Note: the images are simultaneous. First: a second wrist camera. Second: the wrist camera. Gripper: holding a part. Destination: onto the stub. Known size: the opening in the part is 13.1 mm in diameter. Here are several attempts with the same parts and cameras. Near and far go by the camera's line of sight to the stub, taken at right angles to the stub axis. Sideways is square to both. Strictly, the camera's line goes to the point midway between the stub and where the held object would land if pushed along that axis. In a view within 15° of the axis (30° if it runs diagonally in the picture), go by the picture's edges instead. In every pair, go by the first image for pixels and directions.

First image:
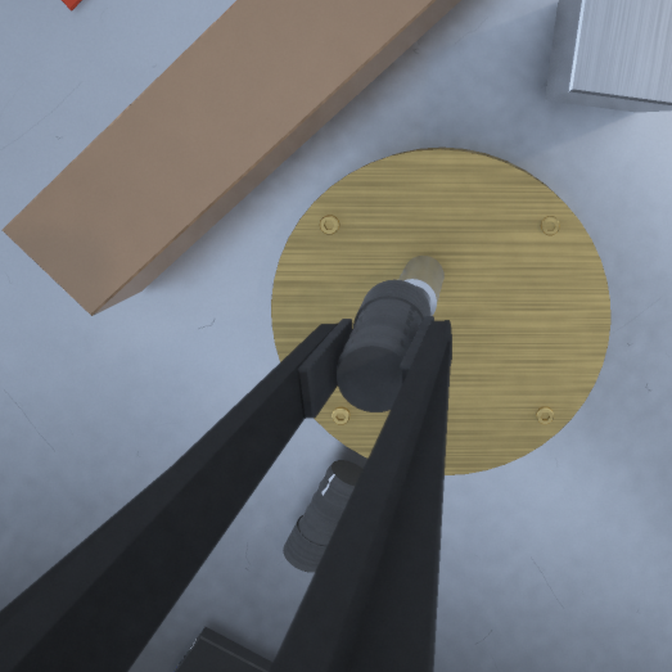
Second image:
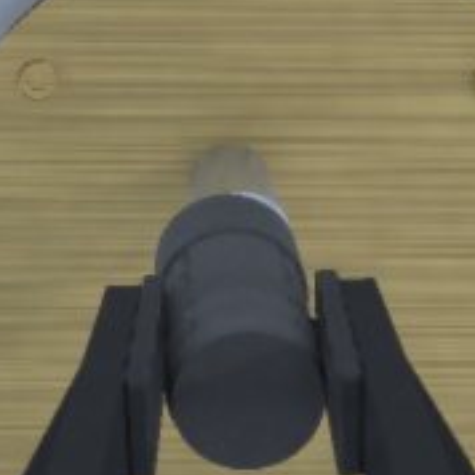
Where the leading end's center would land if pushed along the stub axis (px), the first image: (401, 300)

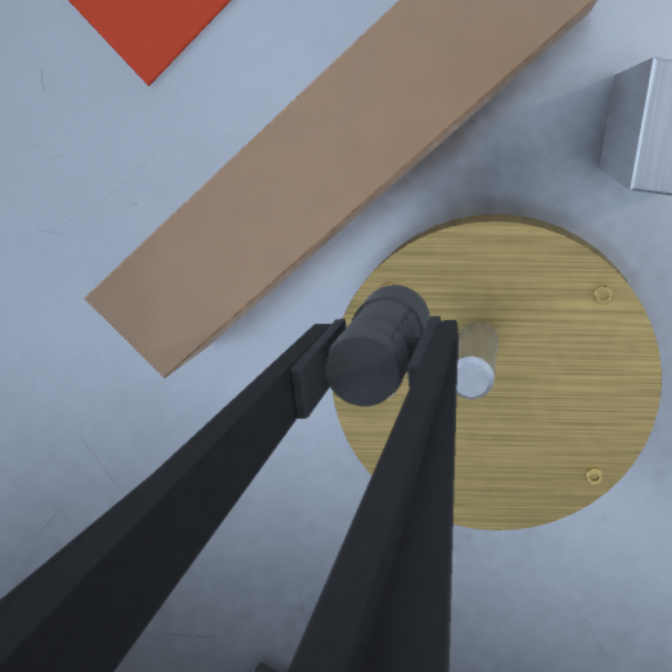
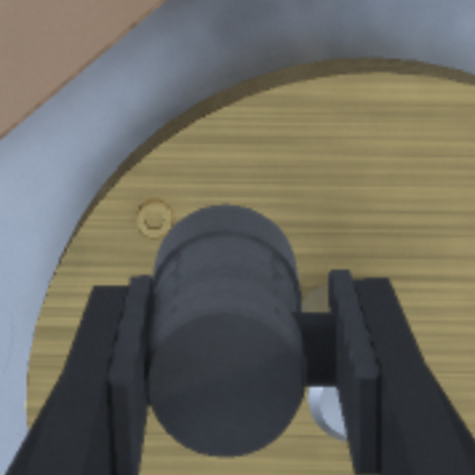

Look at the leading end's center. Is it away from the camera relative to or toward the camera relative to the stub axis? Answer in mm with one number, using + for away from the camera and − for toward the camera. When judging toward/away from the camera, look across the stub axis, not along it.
-13.0
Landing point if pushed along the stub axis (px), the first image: (404, 305)
